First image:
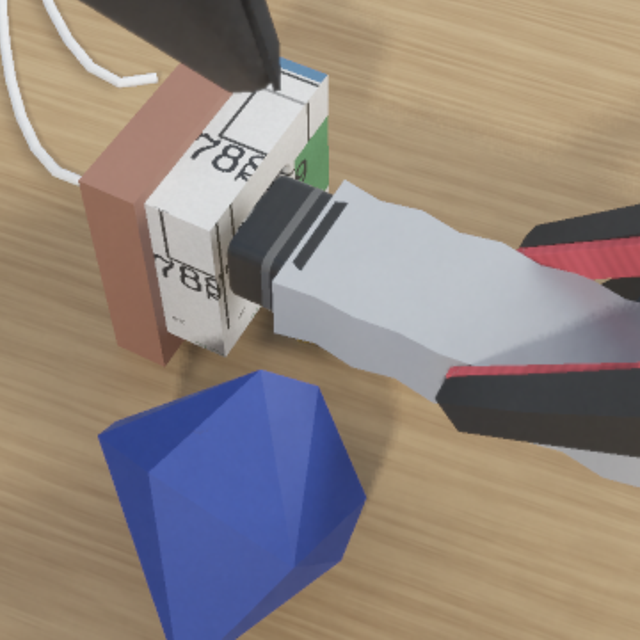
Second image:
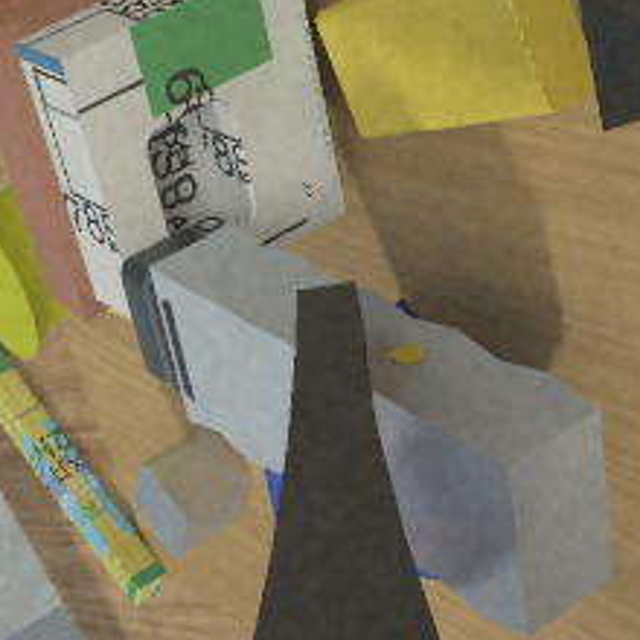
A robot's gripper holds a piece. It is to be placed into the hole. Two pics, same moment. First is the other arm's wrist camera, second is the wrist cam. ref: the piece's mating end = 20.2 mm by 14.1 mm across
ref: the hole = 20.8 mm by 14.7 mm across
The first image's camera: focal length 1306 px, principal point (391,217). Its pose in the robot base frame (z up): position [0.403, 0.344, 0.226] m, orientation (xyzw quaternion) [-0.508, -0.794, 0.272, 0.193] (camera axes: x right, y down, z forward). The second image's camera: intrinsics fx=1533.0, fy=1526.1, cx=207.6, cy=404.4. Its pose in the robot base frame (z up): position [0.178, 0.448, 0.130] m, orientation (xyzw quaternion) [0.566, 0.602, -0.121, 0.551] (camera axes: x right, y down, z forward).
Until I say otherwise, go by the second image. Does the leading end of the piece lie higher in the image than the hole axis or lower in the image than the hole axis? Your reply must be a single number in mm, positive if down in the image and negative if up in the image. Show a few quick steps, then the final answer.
Tip at (170,300), hole at (203,180)
Gap along the axis ≈ 6.0 mm
Pushed straight in, it lands at (148,287)
Its miss has a component of 120.8 px down in the image
Scale that way ≈ 6.79 px/mm
Offset = 120.8 / 6.79 = 17.8 mm
Answer: 17.8
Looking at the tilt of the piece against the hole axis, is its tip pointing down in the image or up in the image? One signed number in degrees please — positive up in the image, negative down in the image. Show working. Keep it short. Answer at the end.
Tip at (170,300)
50 mm back along its center line: (393,428)
If it were straight, that would be at (393,428)
The difference has a component of 0.0 px down in the image
At about 8.27 px/mm, that's 0.0 / 8.27 = 0.0 mm
Its tail end leans asin(0.0 / 50) = 0° that way
Answer: 0
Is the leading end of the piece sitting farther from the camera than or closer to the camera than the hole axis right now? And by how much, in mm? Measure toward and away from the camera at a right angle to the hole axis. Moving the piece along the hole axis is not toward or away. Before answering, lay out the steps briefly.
The second image: tip at (170,300), hole at (203,180)
The first image: tip at (256,233), hole at (263,222)
Let g be the gap along the axis, d the offset away from the second image's camera, and s the offset downward in the second image
s ≈ 17.8 mm
In the second image it looks 2.7 mm out along the axis: 0.61 g + 0.79 d - 0.05 s = 2.7
In the first image it looks -0.4 mm out along the axis: 0.94 g + 0.04 d - 0.34 s = -0.4
Solving: g = 6.0 mm, d = -0.1 mm
Answer: 0.1 mm closer
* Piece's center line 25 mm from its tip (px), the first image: (384,286)
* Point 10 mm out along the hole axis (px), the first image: (309,242)
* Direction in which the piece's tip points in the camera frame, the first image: [-0.90, -0.36, 0.26]
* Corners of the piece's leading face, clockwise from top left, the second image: (116,262), (193,223), (220,335), (147,375)
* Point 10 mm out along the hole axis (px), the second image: (242,197)
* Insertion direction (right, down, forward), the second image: [-0.56, -0.36, 0.75]
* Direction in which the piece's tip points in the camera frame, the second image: [-0.56, -0.36, 0.75]
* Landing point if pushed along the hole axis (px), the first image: (226,220)
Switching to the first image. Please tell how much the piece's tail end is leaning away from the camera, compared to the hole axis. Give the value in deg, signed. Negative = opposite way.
0
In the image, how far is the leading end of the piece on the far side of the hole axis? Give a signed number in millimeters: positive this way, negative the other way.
-17.7
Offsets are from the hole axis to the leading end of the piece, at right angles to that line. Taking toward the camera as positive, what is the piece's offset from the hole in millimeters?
17.7 mm
